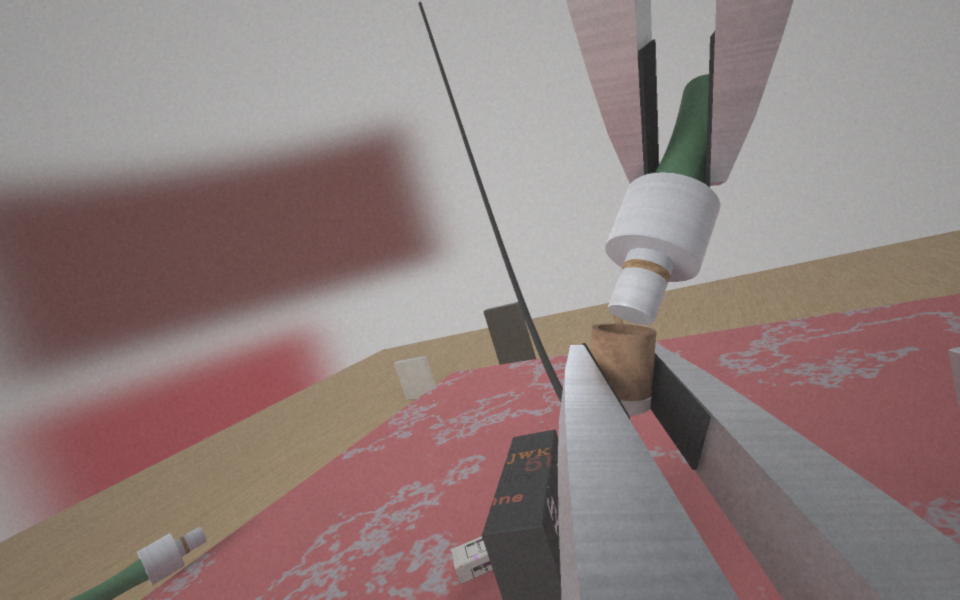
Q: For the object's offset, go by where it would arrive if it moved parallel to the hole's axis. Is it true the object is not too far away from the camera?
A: Yes
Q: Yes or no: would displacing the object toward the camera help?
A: No
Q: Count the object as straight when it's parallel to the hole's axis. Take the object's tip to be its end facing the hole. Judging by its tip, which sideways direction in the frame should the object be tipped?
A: Right
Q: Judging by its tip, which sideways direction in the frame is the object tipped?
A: Left
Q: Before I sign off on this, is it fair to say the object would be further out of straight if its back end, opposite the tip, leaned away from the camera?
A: Yes
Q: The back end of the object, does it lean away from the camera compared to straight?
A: Yes
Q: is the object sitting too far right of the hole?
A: yes
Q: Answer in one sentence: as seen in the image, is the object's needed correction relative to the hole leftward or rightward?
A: Its needed correction is leftward.
